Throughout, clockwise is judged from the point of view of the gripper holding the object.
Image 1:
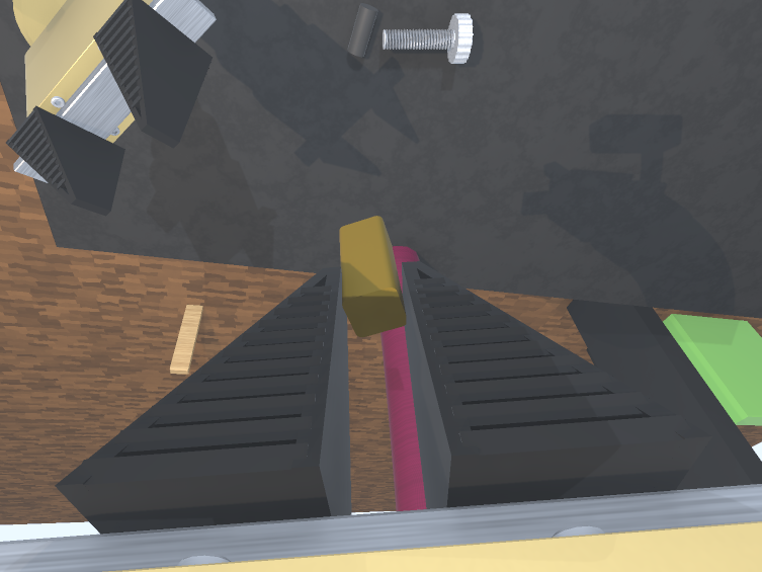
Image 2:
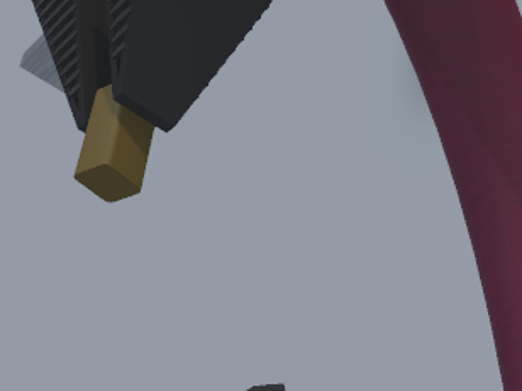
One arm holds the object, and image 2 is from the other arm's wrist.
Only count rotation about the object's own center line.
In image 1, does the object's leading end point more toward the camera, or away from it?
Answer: away
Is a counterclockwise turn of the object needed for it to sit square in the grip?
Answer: no
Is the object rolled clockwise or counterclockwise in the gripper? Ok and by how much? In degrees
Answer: counterclockwise, 14.2°
